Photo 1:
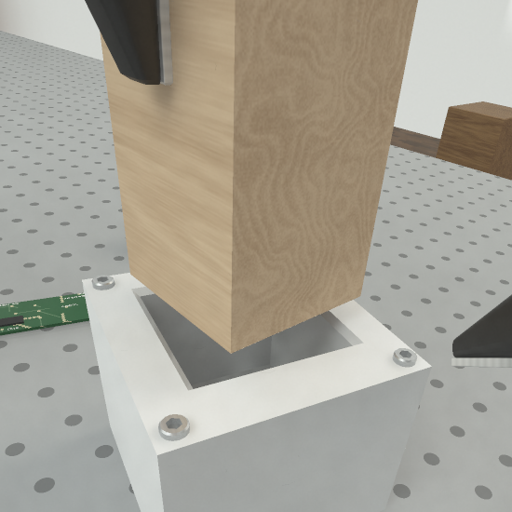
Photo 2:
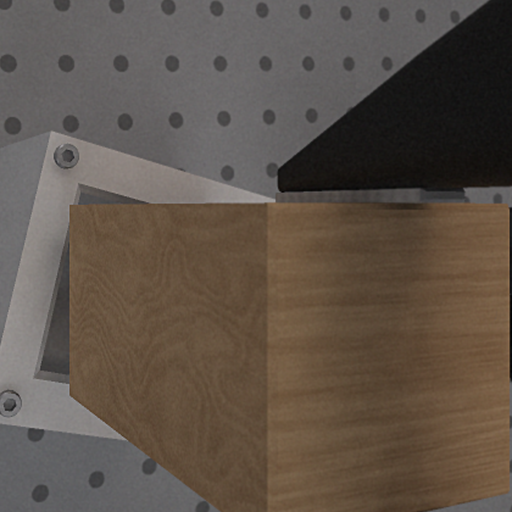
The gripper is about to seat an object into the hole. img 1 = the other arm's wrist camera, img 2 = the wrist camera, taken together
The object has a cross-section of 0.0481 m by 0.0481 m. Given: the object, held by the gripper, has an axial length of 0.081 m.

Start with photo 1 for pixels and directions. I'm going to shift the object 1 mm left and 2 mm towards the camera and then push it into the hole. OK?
No. Turn the object 14 deg clockwise, as seen from its tail end. Then make that move, and guide it straight in.
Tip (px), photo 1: (246, 288)
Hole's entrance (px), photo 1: (242, 314)
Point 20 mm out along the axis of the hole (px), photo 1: (244, 253)
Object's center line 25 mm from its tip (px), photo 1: (249, 205)
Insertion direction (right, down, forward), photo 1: [-0.09, 0.80, 0.60]
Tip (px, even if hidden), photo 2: (152, 294)
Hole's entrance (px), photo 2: (142, 298)
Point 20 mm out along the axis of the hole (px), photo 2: (179, 309)
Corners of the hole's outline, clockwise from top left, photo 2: (83, 192), (232, 233), (197, 397), (41, 371)
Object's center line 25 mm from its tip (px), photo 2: (203, 308)
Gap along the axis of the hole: 8 mm
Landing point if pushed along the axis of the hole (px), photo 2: (138, 291)
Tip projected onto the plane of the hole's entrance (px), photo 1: (245, 311)
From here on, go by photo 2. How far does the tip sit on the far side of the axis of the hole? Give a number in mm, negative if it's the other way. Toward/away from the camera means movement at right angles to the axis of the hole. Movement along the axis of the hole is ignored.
-2
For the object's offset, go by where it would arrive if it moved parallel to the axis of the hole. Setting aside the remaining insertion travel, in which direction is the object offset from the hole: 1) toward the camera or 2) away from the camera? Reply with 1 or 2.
1
